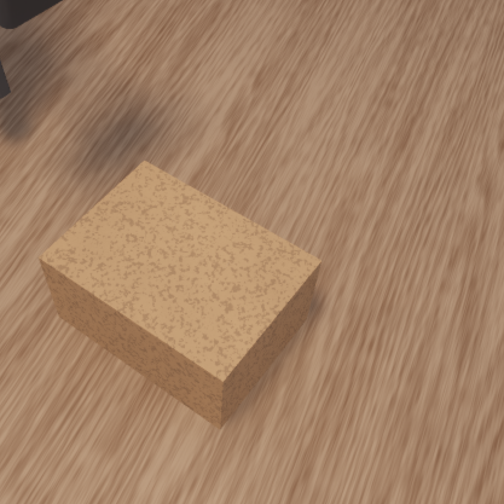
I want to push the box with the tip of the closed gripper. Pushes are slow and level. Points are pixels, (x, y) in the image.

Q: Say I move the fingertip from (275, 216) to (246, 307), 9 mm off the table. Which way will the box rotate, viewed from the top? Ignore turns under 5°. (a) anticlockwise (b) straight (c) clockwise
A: c
